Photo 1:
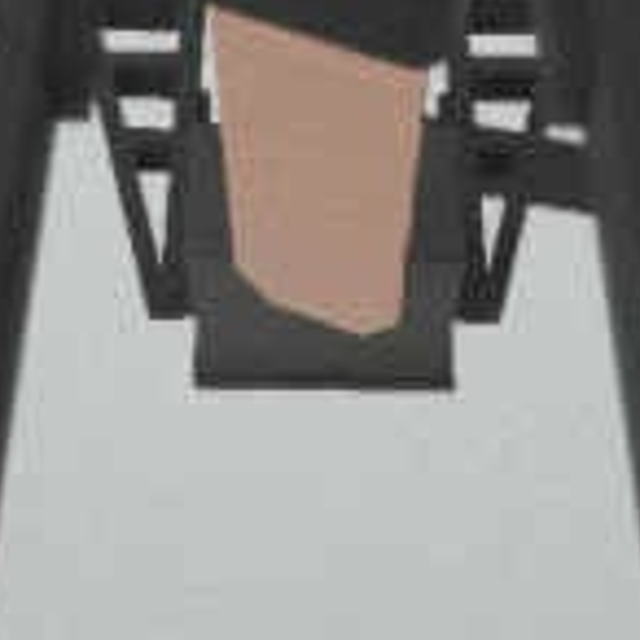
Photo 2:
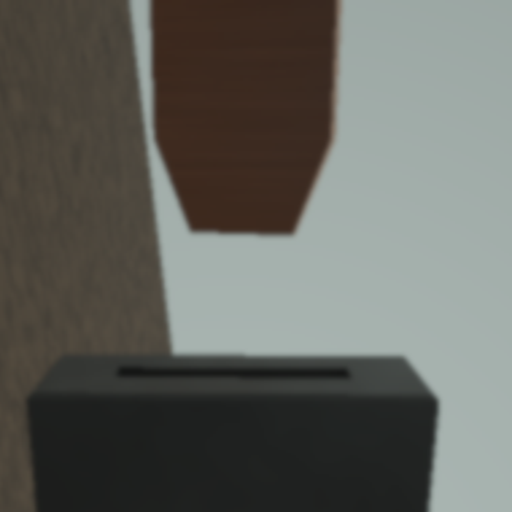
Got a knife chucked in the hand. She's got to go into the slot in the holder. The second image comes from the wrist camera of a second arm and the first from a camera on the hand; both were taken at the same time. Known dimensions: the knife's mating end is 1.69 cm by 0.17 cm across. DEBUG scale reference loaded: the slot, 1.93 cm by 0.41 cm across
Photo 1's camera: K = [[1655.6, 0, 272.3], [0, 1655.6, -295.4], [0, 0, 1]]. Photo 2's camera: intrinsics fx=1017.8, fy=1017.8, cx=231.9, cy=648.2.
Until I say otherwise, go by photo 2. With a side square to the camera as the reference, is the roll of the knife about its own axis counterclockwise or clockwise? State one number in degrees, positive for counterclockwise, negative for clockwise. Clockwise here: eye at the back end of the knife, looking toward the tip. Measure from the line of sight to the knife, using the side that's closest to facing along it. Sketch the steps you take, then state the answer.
Across its tip, its midline runs from [191, 232] to [294, 235]
Square to the camera, that would run from [188, 233] to [296, 234]
So it's rolled about 19° clockwise
Answer: -19
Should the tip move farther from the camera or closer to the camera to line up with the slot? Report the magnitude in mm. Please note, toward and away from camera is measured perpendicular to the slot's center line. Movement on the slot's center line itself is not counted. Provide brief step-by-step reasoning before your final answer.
Photo 2: tip at [242, 234], slot at [233, 372]
Photo 1: tip at [317, 315], slot at [324, 189]
Let g be the gap along the axis, d the offset away from photo 2's camera, and s the offset to the right in photo 2
s ≈ 0.7 mm
In photo 2 it looks 12.6 mm out along the axis: 0.98 g + 0.2 d = 12.6
In photo 1 it looks -12.5 mm out along the axis: 0.38 g - 0.92 d - 0.01 s = -12.5
Solving: g = 9.3 mm, d = 17.4 mm
Answer: Closer, 17.4 mm
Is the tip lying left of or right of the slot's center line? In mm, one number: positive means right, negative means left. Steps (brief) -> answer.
Tip at [242, 234], slot at [233, 372]
Gap along the axis ≈ 9.3 mm
Pushed straight in, it lands at [241, 336]
Its miss has a component of 7.8 px right
Scale that way ≈ 11.05 px/mm
Offset = 7.8 / 11.05 = 0.7 mm
Answer: 0.7
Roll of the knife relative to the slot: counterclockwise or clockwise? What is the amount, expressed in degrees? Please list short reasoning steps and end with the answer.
Across its tip, its midline runs from [191, 232] to [294, 235]
Matched to the slot, that would run from [188, 233] to [296, 234]
So it's rolled about 19° clockwise
Answer: Clockwise, 19°
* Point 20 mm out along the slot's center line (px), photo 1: [325, 113]
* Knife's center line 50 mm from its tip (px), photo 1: [318, 104]
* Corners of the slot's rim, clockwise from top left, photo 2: [118, 367], [347, 368], [352, 378], [113, 377]
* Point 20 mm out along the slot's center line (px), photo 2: [234, 98]
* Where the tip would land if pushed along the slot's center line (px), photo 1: [317, 344]
